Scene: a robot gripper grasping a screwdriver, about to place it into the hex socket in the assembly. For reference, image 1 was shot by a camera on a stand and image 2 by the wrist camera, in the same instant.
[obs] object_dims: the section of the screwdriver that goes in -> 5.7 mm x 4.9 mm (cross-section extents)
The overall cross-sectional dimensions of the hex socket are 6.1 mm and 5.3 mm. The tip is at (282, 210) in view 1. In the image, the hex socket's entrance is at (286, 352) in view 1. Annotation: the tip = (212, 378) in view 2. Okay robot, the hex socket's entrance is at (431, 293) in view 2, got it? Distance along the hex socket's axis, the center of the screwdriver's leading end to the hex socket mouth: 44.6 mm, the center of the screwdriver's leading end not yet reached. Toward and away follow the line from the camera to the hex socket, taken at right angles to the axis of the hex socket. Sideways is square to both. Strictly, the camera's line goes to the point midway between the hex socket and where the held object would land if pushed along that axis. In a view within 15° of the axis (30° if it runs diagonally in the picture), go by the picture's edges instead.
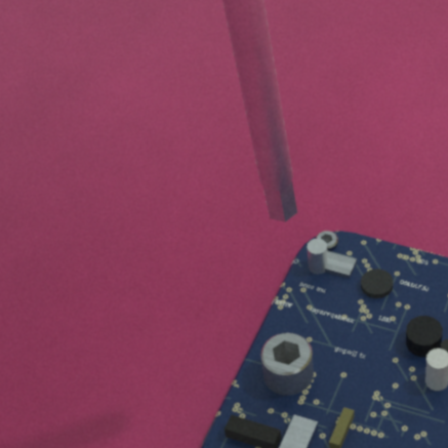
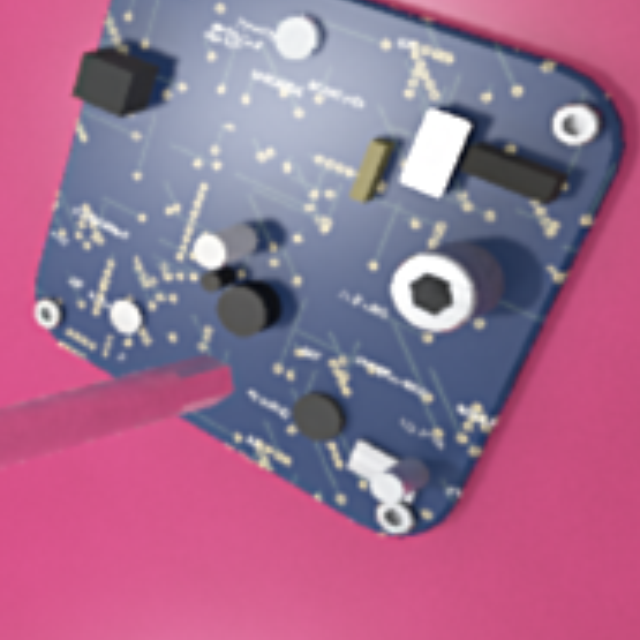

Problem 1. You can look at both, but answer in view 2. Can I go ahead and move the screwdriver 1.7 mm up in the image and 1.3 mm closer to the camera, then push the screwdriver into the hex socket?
Not yet. That move goes the wrong way. Tilt the screwdriver's rear end 5° down in the image and 6° farther from the camera, pivoting on its tip. Twist it 2° clockwise, as seen from its rear end. Shift the screwdriver 1.7 mm down in the image and 1.3 mm closer to the camera. Then slide it straight in.
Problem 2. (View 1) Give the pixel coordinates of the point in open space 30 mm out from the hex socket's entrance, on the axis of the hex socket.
(276, 259)
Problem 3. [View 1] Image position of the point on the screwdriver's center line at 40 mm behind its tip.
(254, 58)
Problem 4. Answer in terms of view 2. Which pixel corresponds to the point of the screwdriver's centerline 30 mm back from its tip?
(48, 424)
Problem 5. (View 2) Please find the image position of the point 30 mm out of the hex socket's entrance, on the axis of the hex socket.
(301, 354)
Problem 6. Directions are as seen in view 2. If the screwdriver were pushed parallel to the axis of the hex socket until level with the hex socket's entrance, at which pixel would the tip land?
(415, 286)
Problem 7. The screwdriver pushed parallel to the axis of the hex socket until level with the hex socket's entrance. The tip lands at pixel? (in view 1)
(296, 355)
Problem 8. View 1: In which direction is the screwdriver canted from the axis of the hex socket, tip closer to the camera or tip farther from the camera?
Farther
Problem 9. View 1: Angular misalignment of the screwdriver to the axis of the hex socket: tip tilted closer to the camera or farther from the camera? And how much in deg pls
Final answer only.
Farther, 7°
